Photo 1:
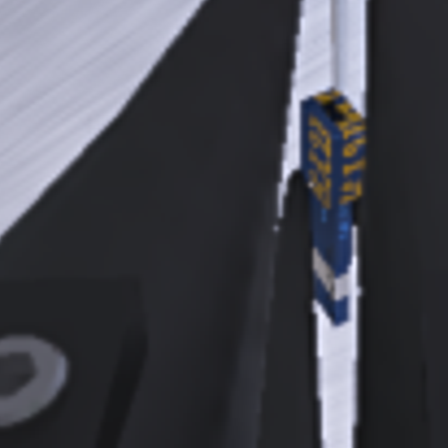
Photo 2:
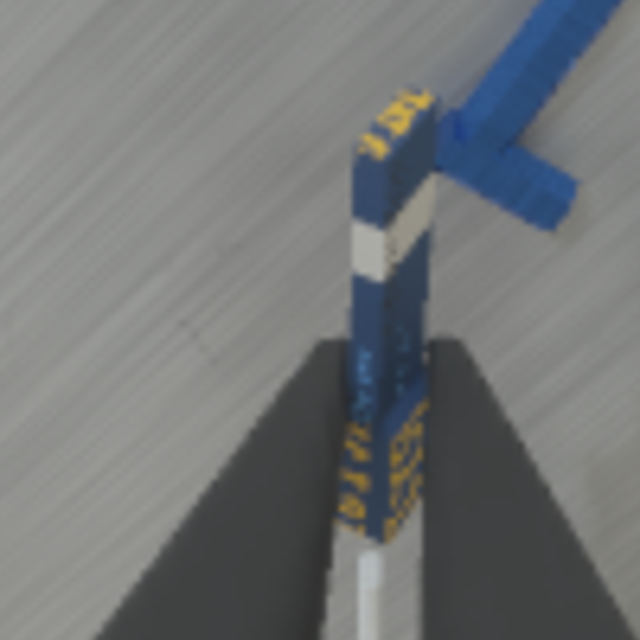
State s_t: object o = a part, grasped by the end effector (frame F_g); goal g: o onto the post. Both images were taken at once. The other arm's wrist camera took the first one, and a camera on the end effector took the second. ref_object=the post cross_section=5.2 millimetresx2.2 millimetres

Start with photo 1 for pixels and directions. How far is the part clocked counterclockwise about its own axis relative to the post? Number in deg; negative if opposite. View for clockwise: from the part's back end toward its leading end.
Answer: -26

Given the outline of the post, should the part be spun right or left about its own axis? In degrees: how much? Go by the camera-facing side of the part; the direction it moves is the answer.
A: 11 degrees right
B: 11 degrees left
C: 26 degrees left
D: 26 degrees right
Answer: C

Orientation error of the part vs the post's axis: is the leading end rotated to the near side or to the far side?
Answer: far side

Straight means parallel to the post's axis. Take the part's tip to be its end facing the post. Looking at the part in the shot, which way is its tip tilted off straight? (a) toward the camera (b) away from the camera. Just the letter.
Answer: b

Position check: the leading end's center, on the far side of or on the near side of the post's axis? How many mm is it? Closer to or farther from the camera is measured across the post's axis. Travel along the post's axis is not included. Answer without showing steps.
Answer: far side, 0.1 mm

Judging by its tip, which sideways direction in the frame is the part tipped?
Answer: Right

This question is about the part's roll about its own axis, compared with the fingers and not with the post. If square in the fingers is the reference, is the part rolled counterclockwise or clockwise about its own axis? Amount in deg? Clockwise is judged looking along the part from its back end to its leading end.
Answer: clockwise, 27 degrees

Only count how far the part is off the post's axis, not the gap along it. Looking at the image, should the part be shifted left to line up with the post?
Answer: No

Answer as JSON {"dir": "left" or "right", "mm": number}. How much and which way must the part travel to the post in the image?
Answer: {"dir": "right", "mm": 1.1}
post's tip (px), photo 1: x=340, y=77
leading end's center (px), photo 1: x=333, y=111
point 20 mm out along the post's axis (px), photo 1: x=341, y=154
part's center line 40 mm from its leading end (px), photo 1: x=329, y=287
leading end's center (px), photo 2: x=381, y=498
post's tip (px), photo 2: x=370, y=569
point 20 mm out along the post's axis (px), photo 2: x=368, y=399
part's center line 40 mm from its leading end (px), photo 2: x=395, y=170
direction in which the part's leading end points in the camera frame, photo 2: [-0.09, 0.73, 0.68]
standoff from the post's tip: 8.6 mm
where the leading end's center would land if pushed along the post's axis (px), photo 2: x=381, y=568
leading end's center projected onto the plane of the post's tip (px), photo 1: x=332, y=76
